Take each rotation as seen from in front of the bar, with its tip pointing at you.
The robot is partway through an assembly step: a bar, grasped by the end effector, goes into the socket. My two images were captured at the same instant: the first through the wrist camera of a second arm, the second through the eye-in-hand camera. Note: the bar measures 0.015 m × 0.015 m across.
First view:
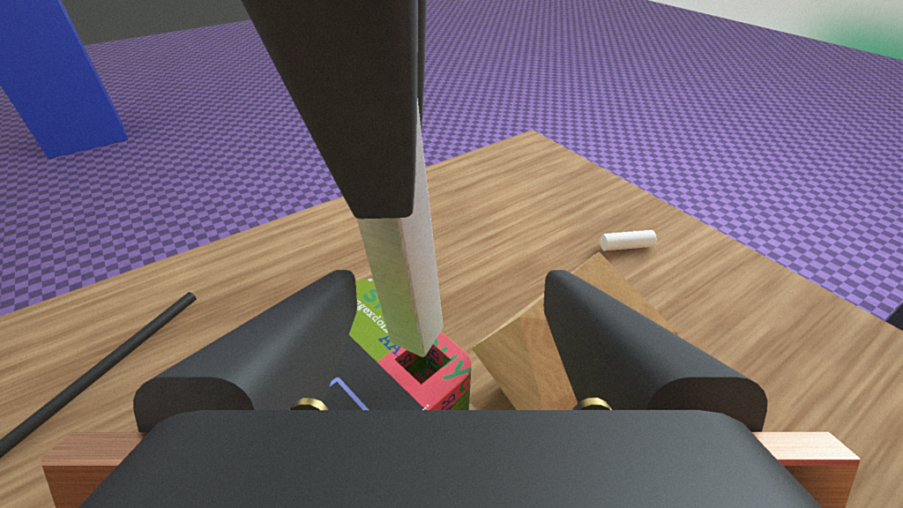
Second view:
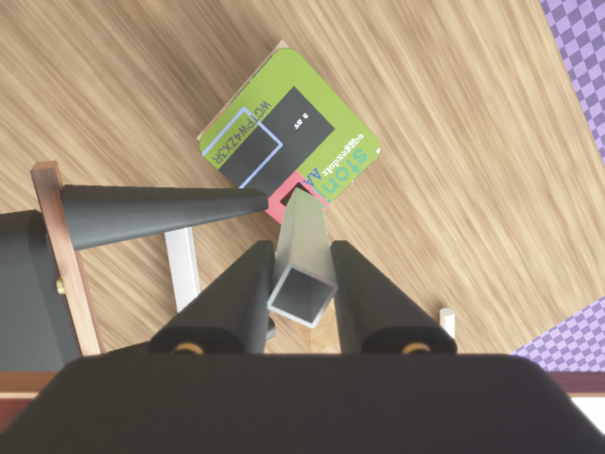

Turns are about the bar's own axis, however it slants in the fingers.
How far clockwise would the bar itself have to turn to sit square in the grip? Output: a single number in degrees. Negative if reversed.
27.1
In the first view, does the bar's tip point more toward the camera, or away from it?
Away
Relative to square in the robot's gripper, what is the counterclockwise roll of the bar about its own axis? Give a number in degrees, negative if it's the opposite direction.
27.1
